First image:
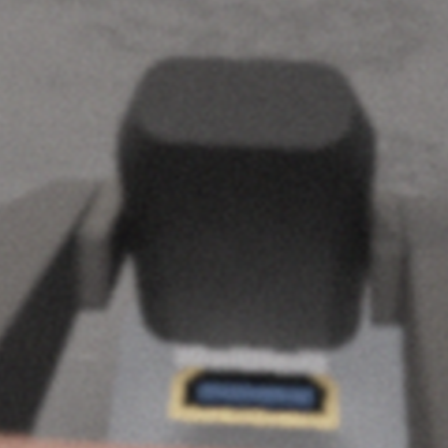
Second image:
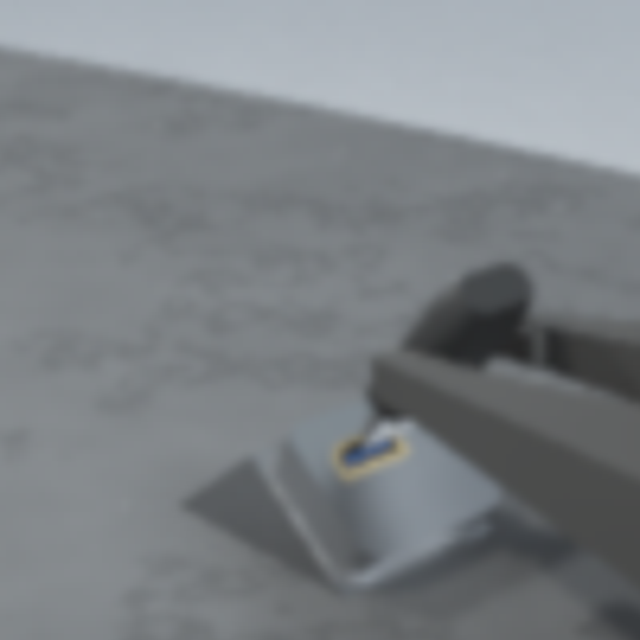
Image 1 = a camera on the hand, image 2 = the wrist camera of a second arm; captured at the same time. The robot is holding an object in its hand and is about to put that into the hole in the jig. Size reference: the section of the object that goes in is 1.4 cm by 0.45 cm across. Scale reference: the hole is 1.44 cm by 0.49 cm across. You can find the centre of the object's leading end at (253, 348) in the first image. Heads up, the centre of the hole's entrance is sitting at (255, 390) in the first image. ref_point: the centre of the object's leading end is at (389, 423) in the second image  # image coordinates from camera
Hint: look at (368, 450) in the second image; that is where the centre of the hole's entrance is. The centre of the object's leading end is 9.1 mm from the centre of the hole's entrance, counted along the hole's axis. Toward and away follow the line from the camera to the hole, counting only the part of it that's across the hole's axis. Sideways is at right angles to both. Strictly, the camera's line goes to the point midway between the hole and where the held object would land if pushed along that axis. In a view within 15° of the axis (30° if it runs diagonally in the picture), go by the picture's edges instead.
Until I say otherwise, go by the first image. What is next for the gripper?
It's lined up and straight, so slide it straight in.
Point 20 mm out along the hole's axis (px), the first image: (251, 293)
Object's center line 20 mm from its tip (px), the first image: (249, 241)
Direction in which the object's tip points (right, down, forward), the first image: [0.03, 0.55, 0.83]
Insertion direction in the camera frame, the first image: [0.03, 0.55, 0.83]
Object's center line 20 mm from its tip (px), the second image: (439, 359)
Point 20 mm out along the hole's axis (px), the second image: (416, 389)
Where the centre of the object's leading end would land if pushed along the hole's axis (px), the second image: (367, 450)
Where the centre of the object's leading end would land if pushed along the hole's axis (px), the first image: (254, 389)
